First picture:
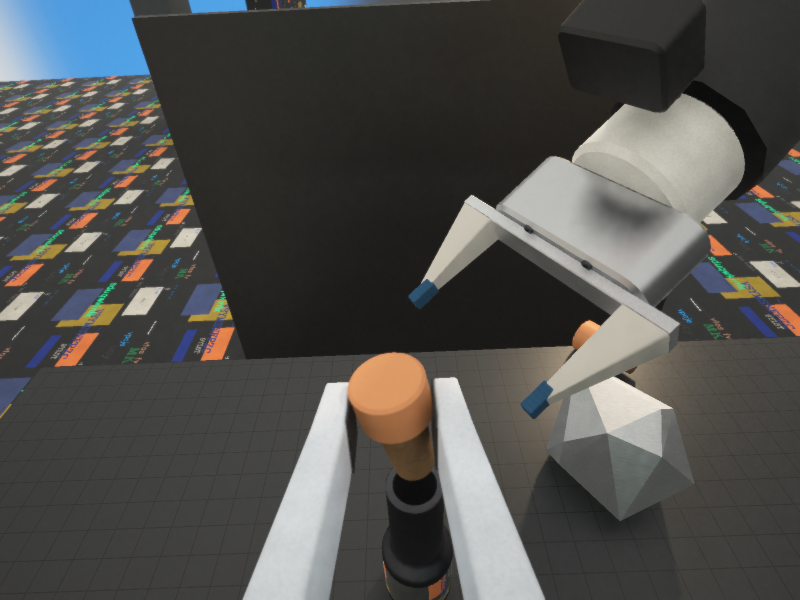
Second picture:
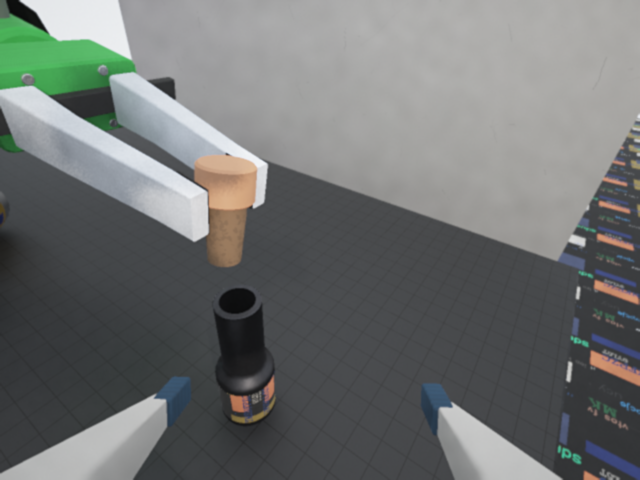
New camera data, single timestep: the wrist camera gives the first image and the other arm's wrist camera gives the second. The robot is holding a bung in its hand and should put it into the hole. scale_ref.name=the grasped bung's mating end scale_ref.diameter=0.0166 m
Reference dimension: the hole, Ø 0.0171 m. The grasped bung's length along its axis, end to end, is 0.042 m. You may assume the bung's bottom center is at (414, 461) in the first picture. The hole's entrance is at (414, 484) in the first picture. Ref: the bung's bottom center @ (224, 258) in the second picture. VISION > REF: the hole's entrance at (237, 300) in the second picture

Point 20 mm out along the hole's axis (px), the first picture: (413, 452)
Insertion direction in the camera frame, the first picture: [0.04, 0.79, 0.61]
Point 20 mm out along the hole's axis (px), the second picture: (233, 267)
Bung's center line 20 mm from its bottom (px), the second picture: (225, 216)
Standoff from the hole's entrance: 22 mm
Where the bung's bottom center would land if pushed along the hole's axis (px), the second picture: (229, 295)
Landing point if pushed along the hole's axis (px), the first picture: (415, 496)
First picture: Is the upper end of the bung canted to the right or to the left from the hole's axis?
Left
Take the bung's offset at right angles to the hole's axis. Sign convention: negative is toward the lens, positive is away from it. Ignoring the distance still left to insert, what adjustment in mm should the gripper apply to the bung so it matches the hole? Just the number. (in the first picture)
5
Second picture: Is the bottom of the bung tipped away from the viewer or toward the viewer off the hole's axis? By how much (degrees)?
6.9 degrees toward
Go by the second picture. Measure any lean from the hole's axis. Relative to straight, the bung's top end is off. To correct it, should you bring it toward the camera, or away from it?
toward
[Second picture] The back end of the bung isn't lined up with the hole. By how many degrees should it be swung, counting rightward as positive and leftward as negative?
-7.4°
